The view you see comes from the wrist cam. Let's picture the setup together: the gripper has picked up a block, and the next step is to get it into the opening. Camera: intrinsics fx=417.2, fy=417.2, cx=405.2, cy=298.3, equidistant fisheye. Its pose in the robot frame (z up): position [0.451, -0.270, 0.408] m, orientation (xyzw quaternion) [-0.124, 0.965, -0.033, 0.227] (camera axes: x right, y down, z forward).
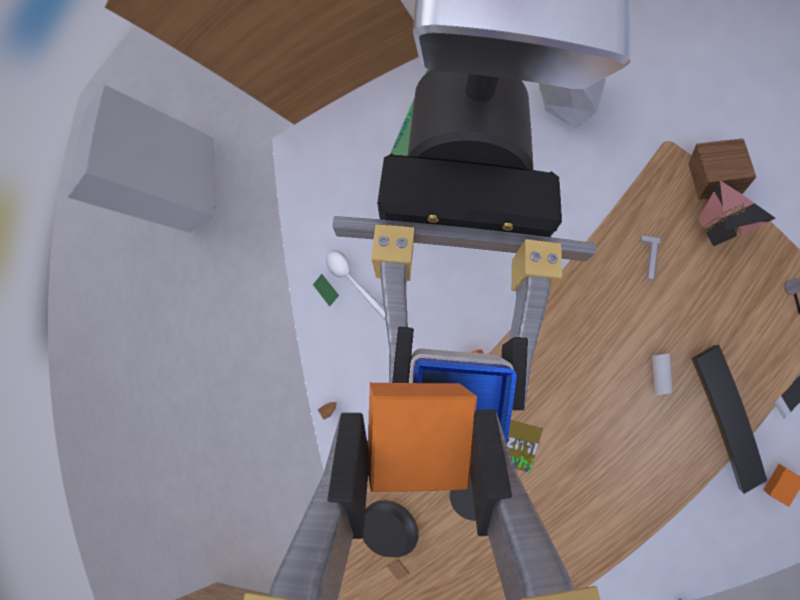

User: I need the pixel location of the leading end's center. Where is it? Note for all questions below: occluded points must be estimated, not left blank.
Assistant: (412, 425)

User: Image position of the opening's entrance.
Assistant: (461, 415)

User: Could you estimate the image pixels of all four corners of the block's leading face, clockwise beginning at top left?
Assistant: (371, 384), (456, 385), (450, 463), (369, 464)

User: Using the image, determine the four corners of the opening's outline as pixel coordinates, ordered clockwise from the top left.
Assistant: (423, 370), (507, 377), (496, 457), (414, 451)

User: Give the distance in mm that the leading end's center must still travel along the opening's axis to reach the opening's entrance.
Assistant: 18 mm

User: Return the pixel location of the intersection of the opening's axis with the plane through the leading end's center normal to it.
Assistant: (466, 429)

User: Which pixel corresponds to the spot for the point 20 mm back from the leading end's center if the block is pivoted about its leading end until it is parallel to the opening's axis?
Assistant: (411, 445)

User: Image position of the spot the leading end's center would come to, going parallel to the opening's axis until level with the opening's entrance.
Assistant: (413, 412)

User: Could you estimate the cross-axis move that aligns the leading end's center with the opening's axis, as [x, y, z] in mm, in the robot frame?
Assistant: [-16.2, -3.3, -7.5]

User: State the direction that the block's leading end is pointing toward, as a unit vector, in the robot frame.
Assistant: [0.57, 0.03, -0.82]

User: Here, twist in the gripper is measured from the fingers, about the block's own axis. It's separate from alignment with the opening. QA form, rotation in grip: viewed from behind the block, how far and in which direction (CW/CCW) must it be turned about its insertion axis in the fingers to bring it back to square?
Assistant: 4° CCW

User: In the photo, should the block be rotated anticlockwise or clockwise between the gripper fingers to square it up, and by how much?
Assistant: It should be rotated 4° anticlockwise between the fingers.

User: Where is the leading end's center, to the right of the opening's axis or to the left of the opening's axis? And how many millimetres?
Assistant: left, 18 mm

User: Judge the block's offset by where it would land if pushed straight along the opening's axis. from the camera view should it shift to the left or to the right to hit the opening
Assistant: to the right

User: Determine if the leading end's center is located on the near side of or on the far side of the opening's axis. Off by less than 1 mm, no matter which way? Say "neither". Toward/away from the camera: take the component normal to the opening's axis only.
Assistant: near side

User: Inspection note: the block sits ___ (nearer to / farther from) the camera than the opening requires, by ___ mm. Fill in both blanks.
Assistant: Nearer to, 5 mm

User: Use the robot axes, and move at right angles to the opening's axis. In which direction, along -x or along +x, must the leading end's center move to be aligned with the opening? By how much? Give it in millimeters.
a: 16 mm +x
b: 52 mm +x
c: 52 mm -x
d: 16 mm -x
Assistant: d

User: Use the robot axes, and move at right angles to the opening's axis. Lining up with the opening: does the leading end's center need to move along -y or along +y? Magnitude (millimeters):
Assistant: -y, 3 mm

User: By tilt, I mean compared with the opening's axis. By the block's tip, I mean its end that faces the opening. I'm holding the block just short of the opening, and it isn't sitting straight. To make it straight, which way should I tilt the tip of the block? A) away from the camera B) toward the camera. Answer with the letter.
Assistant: A

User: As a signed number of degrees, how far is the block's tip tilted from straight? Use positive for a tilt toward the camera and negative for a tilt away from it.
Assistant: +3°

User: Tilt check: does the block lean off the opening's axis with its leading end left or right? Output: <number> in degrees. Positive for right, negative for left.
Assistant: -9

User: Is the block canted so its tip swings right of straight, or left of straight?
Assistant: Left

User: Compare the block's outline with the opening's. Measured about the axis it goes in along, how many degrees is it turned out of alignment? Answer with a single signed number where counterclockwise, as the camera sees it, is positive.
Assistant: +3 degrees

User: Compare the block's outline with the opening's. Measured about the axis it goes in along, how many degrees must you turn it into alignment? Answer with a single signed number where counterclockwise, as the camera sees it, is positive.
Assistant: -3 degrees
